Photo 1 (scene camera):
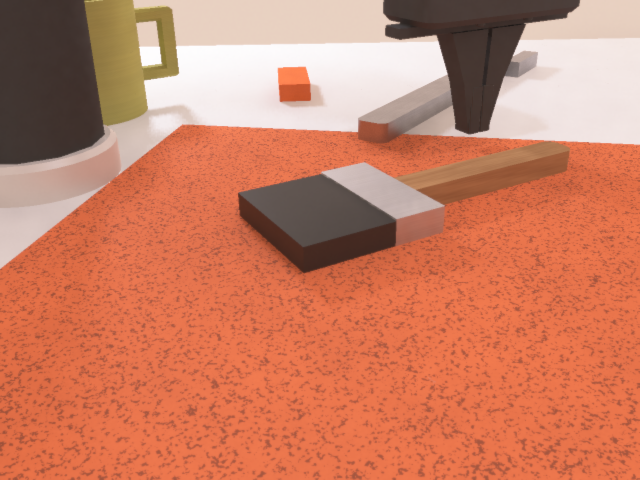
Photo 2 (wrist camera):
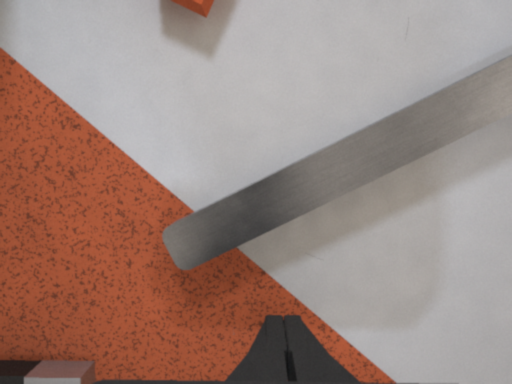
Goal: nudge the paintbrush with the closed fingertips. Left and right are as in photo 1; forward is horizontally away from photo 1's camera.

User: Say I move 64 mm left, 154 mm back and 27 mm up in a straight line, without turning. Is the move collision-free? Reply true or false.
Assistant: true
